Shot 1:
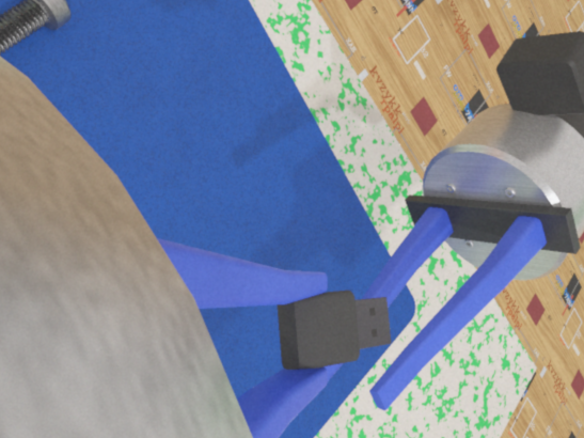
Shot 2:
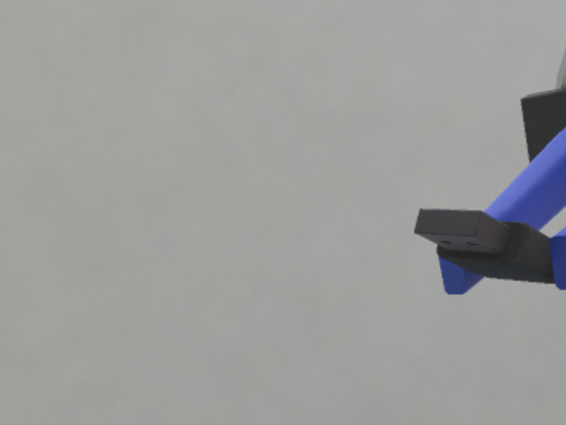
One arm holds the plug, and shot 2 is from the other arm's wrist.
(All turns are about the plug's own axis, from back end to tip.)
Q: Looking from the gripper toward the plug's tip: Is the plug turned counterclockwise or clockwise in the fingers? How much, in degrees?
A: counterclockwise, 8.1°

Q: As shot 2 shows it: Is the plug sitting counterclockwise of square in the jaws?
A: no

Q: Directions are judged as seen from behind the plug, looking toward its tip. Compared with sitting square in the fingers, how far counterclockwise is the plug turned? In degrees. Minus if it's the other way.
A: 8.1

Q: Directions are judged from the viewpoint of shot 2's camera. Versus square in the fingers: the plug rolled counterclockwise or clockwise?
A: clockwise

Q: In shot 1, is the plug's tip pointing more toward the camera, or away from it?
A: away
